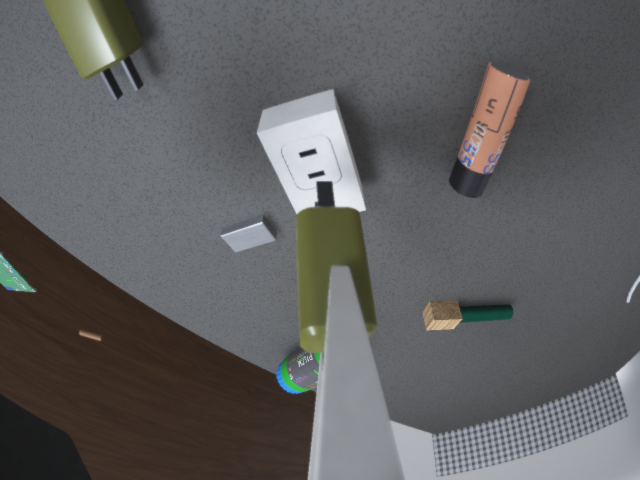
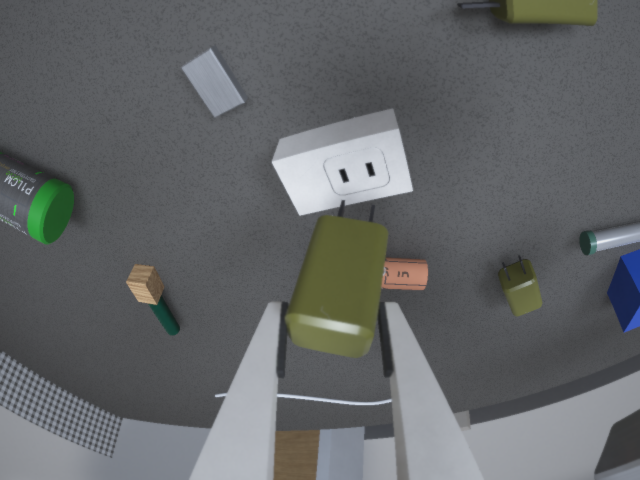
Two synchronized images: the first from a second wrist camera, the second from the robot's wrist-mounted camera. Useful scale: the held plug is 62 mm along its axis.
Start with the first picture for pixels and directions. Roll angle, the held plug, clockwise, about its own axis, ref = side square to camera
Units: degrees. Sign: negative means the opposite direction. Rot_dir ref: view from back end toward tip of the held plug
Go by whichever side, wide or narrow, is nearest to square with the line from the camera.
8

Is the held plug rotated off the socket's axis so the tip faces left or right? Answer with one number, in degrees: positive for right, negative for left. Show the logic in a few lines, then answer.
Tip at x=322, y=191
30 mm back along its center line: x=328, y=256
If it were straight, that would be at x=325, y=248
The difference has a component of 3.8 px right
At about 2.85 px/mm, that's 3.8 / 2.85 = 1.3 mm
Its back end leans asin(1.3 / 30) = 2° that way, so its tip points left
Final answer: -2

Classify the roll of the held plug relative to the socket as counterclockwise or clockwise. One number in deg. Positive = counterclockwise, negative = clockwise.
-20

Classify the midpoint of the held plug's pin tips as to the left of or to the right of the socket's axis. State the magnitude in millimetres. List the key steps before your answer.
Tip at x=322, y=191, socket at x=312, y=164
Gap along the axis ≈ 19.8 mm
Pushed straight in, it lands at x=321, y=163
Its miss has a component of 9.4 px right
Scale that way ≈ 2.21 px/mm
Offset = 9.4 / 2.21 = 4.3 mm
Final answer: right, 4.3 mm

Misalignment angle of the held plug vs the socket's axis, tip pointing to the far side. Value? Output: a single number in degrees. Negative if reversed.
-9
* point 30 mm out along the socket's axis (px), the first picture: x=312, y=209
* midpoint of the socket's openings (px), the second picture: x=357, y=172
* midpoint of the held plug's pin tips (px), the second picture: x=357, y=207
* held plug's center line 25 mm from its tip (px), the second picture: x=348, y=252
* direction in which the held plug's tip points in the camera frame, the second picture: [0.22, -0.74, 0.64]
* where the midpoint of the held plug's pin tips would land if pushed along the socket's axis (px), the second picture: x=357, y=180

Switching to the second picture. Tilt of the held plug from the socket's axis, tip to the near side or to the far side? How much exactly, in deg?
near side, 2°

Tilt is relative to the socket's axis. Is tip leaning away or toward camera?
toward
